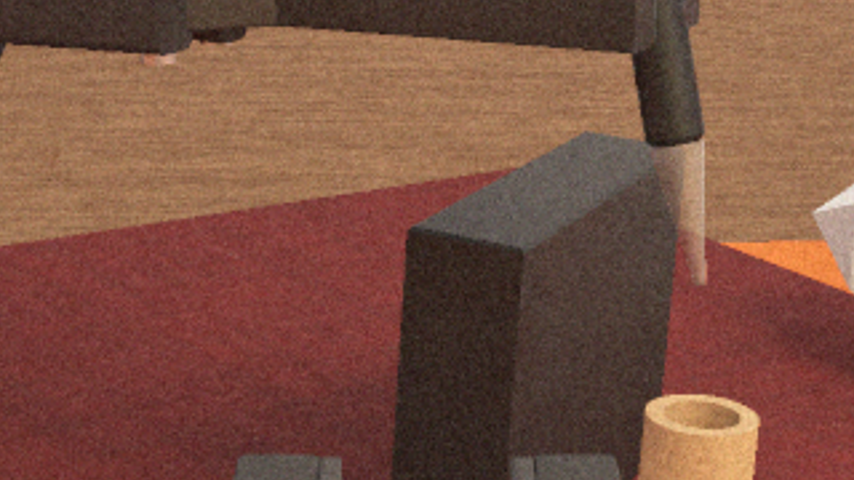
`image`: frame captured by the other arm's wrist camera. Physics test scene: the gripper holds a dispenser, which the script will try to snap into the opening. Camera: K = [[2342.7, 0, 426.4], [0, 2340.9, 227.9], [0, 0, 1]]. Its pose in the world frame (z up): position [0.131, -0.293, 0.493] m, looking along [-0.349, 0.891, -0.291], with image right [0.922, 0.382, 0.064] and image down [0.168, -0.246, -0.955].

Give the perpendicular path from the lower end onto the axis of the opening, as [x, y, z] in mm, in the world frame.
[2.8, -2.8, 0.0]
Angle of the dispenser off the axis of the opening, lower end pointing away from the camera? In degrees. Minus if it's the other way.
-11
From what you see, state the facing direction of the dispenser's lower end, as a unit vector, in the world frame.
[0.30, -0.11, -0.95]
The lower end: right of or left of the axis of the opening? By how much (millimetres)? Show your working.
Lower end at (699, 284), opening at (702, 414)
Gap along the axis ≈ 16.5 mm
Pushed straight in, it lands at (687, 403)
Its miss has a component of 15.5 px left
Scale that way ≈ 7.73 px/mm
Offset = 15.5 / 7.73 = 2.0 mm
Answer: left, 2.0 mm
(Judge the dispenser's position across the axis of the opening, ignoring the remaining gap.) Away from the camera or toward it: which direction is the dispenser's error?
Away from the camera.
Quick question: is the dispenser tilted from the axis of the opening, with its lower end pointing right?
yes
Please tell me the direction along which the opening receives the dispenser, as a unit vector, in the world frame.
[0.00, 0.00, -1.00]
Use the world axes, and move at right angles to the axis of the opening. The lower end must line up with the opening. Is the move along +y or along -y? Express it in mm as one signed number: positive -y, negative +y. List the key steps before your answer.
Move right ≈ 2.0 mm, along [0.97, 0.24, 0.00]
Move farther from the camera ≈ -3.4 mm, along [-0.24, 0.97, 0.00]
y: 2.0 × 0.24 + -3.4 × 0.97 = -2.8 mm
Answer: 2.8
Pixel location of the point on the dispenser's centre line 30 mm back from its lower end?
(661, 54)
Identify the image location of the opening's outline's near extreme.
(700, 428)
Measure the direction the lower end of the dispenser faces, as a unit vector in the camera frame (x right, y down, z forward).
[0.17, 0.98, 0.07]
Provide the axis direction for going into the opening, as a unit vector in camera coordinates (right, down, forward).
[-0.06, 0.95, 0.29]
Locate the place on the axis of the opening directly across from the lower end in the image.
(714, 294)
